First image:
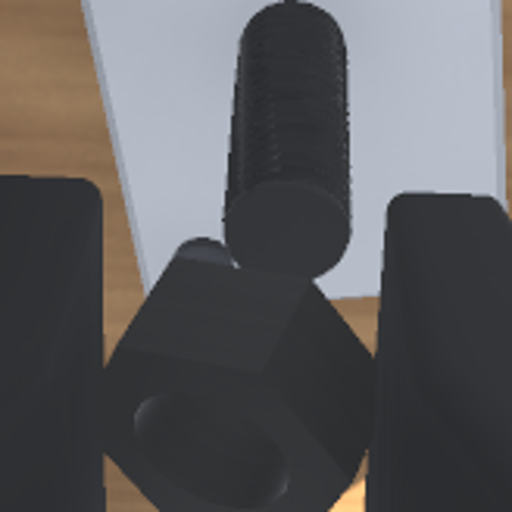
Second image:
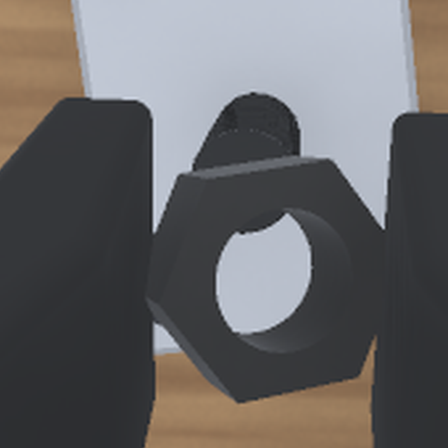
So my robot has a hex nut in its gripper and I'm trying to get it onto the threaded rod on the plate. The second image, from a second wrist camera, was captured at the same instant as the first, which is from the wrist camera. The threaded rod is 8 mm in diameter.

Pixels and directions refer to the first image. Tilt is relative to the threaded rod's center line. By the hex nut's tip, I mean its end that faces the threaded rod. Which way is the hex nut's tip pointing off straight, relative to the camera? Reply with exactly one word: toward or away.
toward
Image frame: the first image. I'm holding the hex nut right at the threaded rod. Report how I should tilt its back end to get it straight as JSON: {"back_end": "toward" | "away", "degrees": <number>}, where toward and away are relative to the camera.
{"back_end": "toward", "degrees": 8}
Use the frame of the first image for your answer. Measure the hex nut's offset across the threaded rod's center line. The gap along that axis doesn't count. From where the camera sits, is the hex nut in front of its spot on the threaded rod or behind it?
in front
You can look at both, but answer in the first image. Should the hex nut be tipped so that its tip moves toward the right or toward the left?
Its tip should move toward the left.
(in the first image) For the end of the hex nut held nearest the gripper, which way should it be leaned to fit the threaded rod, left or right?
right
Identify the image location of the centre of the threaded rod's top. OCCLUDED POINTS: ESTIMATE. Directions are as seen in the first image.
(286, 235)
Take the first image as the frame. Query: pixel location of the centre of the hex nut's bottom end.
(262, 356)
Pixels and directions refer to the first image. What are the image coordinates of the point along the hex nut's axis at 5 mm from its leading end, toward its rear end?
(224, 425)
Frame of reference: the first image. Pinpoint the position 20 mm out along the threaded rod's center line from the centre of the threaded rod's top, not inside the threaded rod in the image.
(279, 468)
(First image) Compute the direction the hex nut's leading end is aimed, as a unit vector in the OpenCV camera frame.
[0.37, -0.67, 0.65]
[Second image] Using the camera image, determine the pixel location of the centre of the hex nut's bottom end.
(249, 267)
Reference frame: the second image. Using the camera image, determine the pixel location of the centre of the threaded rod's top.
(244, 182)
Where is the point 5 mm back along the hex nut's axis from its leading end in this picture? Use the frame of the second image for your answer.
(275, 277)
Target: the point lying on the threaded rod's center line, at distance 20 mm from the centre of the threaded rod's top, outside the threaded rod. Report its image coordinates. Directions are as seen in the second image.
(227, 246)
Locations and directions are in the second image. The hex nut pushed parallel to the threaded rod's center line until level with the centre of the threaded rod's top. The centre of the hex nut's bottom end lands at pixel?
(258, 217)
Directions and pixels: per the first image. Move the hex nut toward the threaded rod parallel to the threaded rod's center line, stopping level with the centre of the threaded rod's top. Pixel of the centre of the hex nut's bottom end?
(269, 199)
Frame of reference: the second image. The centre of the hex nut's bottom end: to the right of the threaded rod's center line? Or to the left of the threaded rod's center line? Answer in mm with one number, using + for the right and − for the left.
1.0
